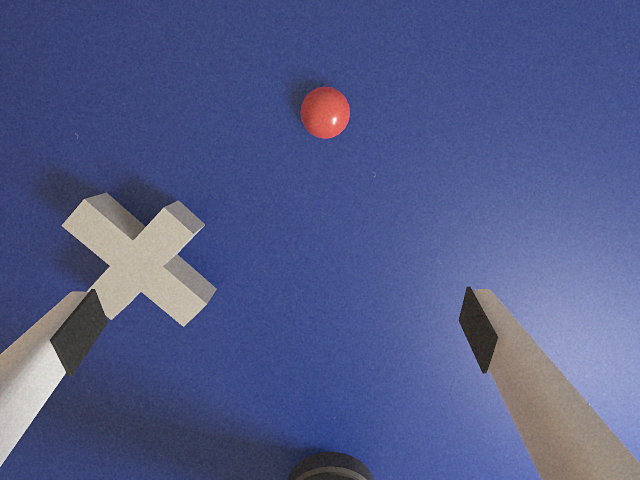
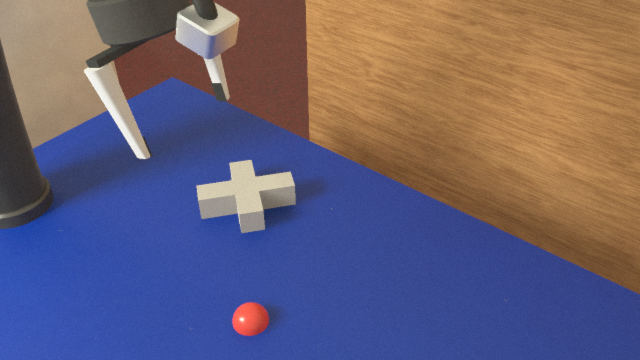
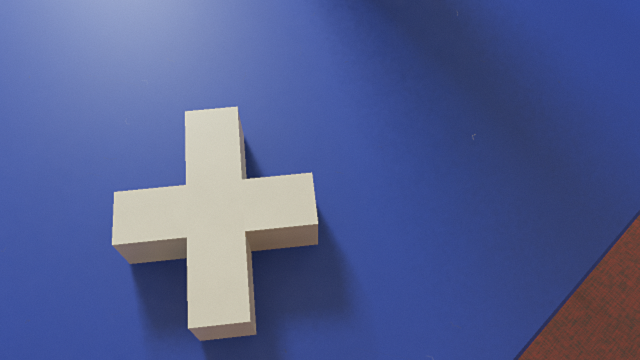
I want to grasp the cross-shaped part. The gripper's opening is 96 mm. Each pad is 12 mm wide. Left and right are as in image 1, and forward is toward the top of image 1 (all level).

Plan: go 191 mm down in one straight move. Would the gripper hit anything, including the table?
No
